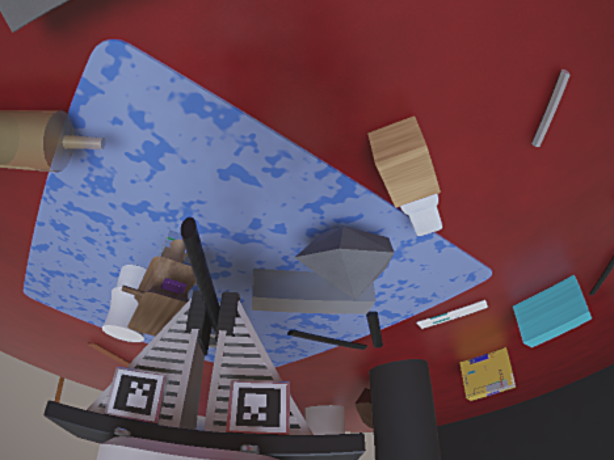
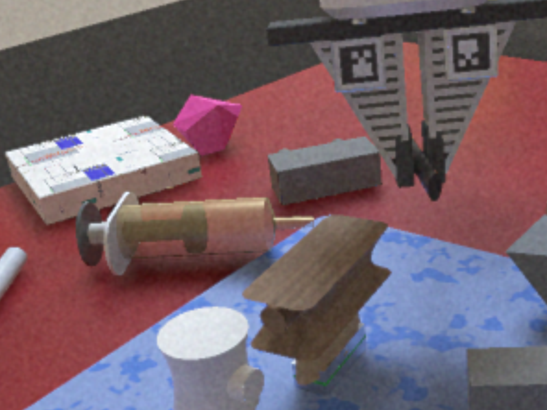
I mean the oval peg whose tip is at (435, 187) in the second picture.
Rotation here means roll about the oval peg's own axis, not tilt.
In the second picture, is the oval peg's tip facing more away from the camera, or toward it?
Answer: toward
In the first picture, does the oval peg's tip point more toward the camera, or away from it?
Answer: away
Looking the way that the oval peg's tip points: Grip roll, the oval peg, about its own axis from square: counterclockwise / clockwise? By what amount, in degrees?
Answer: counterclockwise, 7°
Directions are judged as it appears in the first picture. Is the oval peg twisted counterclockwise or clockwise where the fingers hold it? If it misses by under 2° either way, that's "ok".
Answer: counterclockwise
